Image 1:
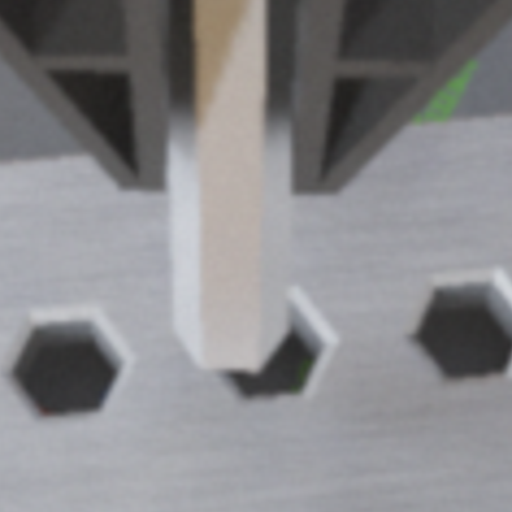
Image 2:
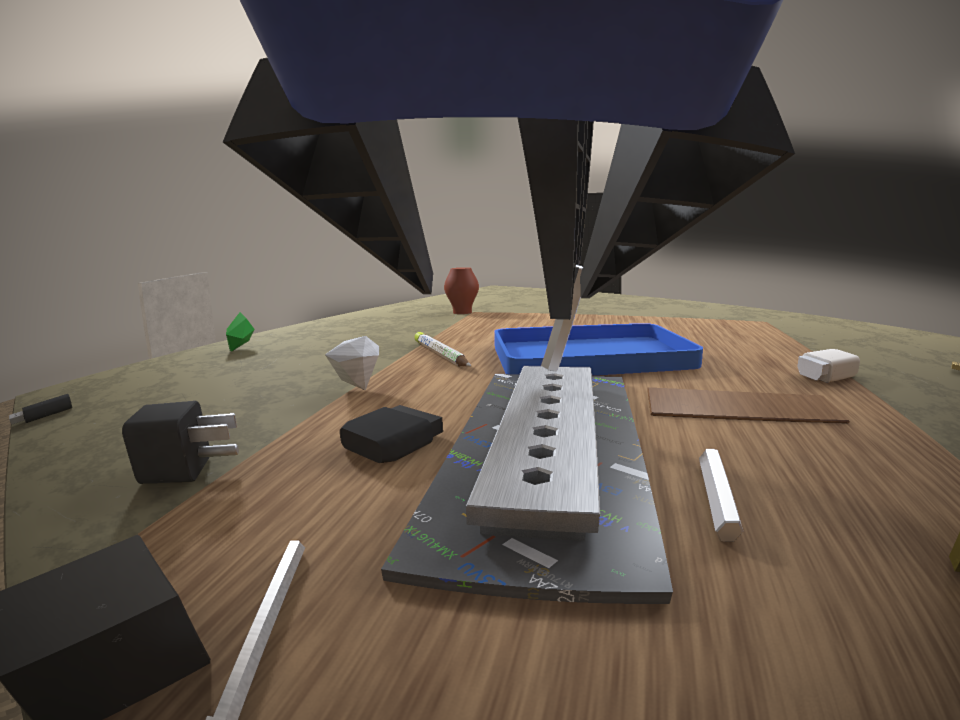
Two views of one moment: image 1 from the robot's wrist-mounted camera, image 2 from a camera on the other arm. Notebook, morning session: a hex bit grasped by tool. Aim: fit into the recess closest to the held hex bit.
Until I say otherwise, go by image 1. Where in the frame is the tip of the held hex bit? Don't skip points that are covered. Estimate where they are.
(231, 333)

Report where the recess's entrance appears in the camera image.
(269, 345)

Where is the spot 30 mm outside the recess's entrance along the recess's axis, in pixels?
(279, 212)

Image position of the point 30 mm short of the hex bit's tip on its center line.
(231, 92)

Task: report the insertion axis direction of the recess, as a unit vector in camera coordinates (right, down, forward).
[0.04, 0.27, 0.96]

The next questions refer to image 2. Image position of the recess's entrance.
(552, 387)

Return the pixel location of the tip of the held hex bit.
(549, 368)

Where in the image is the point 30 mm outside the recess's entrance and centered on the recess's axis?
(552, 327)

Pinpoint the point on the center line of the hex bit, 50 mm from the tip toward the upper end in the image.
(579, 271)

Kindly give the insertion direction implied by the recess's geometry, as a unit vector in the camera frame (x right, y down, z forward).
[0.03, 0.96, 0.26]

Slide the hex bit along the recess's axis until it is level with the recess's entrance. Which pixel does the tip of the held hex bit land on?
(549, 384)

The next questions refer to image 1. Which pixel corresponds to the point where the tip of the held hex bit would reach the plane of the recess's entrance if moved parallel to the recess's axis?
(229, 367)

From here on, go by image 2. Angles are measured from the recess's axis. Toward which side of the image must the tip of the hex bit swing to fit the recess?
Right

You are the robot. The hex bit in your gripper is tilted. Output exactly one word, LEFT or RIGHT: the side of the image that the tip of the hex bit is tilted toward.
LEFT

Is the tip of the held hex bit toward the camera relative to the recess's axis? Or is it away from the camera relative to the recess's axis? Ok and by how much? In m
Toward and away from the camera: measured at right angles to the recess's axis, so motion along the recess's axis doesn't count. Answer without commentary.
Away, 0.0037 m

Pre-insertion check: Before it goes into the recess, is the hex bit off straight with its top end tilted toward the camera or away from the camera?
Its top end is tilted 2° toward the camera.

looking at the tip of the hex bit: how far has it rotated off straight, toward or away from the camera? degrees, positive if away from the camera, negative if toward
+2°

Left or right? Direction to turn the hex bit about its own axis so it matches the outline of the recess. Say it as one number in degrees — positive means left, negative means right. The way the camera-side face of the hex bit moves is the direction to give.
-7

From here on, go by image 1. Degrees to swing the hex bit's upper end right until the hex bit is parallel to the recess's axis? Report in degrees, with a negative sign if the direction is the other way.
2

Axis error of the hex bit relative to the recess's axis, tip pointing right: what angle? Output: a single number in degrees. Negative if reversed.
2

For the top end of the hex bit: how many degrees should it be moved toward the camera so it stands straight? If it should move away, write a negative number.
+16°

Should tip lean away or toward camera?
away
